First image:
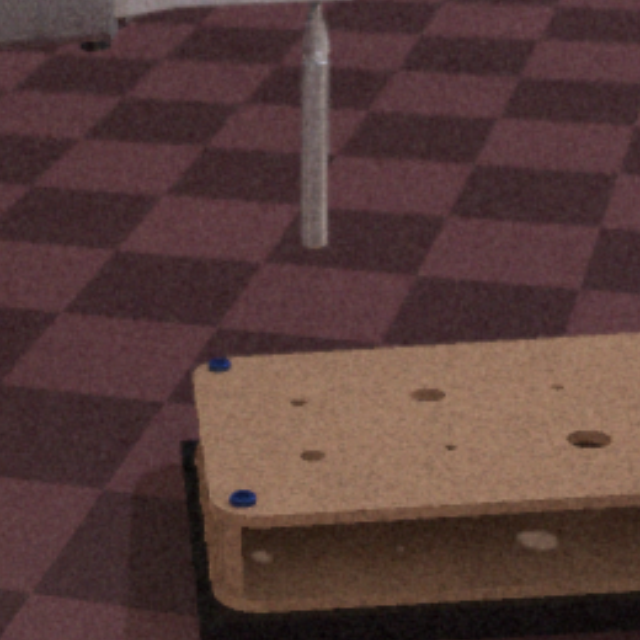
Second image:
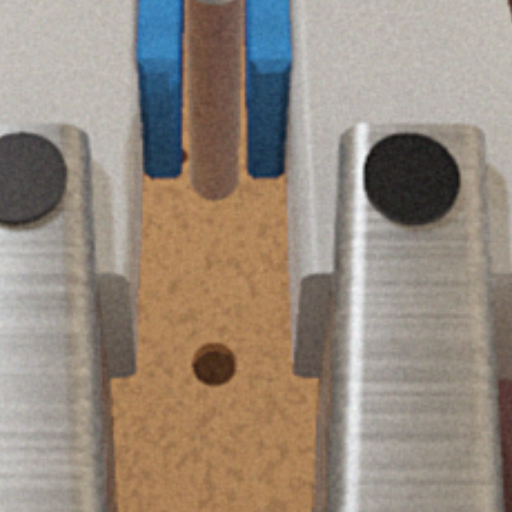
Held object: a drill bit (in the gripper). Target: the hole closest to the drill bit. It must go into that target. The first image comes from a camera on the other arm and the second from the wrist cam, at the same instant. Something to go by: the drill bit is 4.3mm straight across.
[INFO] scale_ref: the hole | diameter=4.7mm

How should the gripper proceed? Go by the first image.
It's lined up and straight, so push it straight in.
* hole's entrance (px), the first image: (312, 455)
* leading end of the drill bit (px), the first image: (314, 245)
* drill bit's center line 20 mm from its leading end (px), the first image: (314, 121)
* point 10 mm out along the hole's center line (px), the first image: (313, 403)
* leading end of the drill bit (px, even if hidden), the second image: (214, 181)
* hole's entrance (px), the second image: (214, 364)
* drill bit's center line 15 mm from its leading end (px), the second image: (214, 86)
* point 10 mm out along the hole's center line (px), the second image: (214, 322)
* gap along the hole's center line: 37.8 mm
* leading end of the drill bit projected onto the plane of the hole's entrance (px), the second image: (213, 363)
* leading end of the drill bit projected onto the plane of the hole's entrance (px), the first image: (313, 455)
